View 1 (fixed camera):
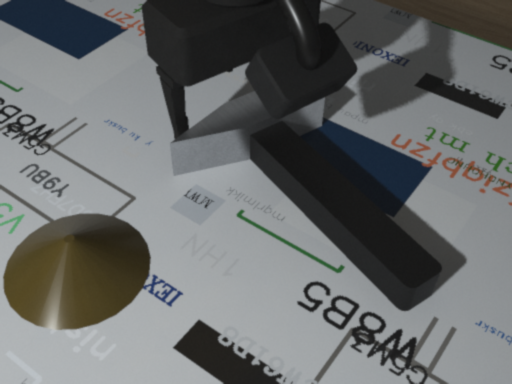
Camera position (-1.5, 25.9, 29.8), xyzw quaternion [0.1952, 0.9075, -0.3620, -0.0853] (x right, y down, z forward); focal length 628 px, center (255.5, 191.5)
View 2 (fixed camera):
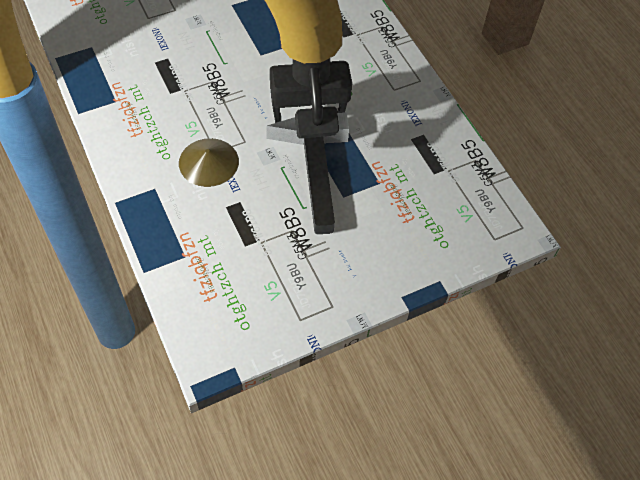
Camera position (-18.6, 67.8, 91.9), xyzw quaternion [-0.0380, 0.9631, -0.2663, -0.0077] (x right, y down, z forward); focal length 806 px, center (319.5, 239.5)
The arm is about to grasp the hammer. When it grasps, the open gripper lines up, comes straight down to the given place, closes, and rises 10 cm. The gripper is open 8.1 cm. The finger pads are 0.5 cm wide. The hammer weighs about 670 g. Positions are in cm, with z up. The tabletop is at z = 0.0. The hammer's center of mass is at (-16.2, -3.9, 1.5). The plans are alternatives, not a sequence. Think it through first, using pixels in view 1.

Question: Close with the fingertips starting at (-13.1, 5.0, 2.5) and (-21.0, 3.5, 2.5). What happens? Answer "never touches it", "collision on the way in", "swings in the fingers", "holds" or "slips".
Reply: Open fingertips: (282, 220) and (384, 165)
Their height above the table: 2.5 cm
Way in: clear.
Between the pads: nothing. They close 0.3 cm short of it.
Answer: never touches it

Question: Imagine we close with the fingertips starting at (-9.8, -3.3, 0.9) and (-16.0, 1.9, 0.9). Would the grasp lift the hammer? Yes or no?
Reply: Open fingertips: (180, 164) and (300, 188)
Their height above the table: 0.9 cm
Way in: a finger hits the hammer at (178, 141).
Answer: No
